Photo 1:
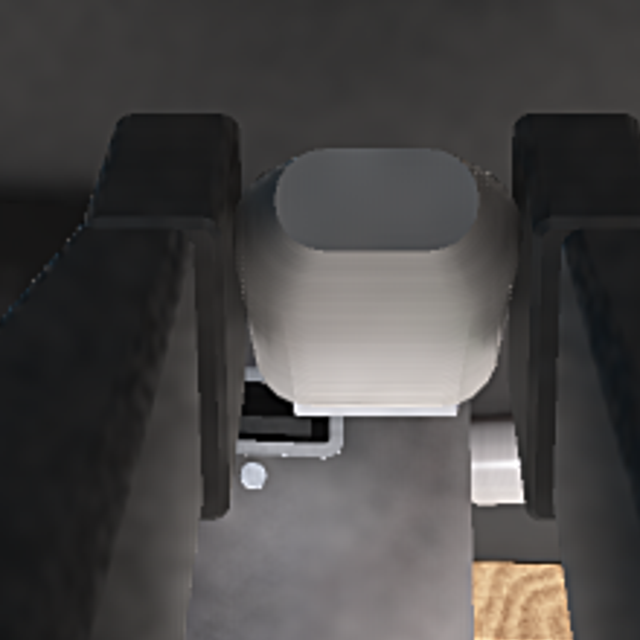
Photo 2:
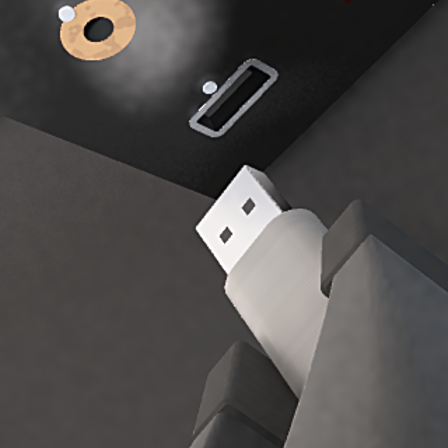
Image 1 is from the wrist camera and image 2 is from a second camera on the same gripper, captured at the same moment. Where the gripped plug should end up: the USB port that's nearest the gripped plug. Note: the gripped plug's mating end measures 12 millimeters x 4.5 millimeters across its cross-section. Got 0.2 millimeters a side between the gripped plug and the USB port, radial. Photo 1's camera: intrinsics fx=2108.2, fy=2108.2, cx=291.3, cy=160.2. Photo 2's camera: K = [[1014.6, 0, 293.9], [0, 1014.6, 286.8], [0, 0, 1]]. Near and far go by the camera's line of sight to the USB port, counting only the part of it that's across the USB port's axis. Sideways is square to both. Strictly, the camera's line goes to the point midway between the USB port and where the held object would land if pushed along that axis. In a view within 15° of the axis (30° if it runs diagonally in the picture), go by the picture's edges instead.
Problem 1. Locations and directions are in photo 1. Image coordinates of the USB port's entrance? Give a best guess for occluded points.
(253,411)
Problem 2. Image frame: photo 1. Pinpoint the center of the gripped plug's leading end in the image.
(375,387)
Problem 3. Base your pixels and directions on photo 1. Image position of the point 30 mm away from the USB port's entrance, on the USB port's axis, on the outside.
(303,308)
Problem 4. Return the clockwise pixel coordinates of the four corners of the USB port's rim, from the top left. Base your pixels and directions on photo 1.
(177,378), (330,384), (330,444), (175,438)
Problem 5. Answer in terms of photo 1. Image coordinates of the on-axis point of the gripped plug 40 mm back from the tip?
(376,219)
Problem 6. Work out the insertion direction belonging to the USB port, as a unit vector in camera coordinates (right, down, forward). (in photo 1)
[-0.13, 0.34, 0.93]
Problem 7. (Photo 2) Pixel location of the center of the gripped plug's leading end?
(229,200)
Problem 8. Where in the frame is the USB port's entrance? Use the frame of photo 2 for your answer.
(233,99)
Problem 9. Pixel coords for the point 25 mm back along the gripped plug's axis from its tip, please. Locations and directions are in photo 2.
(317,317)
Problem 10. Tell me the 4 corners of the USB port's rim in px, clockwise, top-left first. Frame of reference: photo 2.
(250,63), (272,76), (217,132), (195,122)
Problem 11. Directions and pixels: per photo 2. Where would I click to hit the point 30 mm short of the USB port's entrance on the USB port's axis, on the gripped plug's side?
(313,249)
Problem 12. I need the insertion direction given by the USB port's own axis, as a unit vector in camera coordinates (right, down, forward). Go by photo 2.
[-0.39, -0.76, 0.52]
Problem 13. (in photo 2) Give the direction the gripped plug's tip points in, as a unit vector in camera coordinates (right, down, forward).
[-0.49, -0.65, 0.58]
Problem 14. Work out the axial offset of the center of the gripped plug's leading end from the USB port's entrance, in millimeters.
14.7 mm
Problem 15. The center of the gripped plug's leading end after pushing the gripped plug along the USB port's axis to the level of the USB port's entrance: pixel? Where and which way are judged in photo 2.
(194,130)
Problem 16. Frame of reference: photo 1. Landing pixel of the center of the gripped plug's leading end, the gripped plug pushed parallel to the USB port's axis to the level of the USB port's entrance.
(345,431)
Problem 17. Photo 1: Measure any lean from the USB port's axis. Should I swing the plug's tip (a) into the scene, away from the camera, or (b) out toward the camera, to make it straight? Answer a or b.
b
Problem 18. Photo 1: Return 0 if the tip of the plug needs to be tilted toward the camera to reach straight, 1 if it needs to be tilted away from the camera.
0
